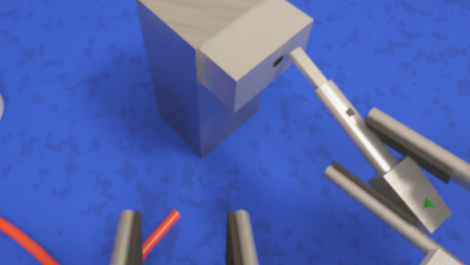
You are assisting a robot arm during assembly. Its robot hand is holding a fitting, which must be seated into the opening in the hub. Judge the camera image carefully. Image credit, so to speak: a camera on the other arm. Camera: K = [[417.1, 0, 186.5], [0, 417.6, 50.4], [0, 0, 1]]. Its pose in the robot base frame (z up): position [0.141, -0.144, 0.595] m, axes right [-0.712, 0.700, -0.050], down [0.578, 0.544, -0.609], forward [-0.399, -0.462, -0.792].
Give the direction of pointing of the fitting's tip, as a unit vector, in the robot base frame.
[-0.18, -0.95, 0.26]
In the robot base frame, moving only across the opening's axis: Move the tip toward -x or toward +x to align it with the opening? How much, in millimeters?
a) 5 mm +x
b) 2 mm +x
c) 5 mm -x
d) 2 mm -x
a
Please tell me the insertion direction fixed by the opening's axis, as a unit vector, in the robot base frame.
[-0.06, -1.00, 0.00]
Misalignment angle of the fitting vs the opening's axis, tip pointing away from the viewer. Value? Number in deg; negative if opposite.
-9.0
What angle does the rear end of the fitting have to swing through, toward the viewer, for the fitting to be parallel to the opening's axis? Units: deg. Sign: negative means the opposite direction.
9.0
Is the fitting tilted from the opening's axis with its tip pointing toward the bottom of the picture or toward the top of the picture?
up
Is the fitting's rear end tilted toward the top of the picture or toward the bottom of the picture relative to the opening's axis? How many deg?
down, 14.1 degrees
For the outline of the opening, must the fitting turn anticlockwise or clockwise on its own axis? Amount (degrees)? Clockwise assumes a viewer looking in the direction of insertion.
Hard to tell from this view: probably between 27.0 degrees clockwise and 5.0 degrees anticlockwise. I'd look again from closer, or from another side.
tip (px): [293, 51]
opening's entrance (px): [278, 61]
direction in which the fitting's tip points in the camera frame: [-0.55, -0.78, 0.30]
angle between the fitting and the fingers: 26.1 degrees
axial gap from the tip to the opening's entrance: 2 mm
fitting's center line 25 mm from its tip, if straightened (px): [364, 103]
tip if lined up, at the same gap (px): [282, 64]
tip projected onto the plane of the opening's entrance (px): [289, 47]
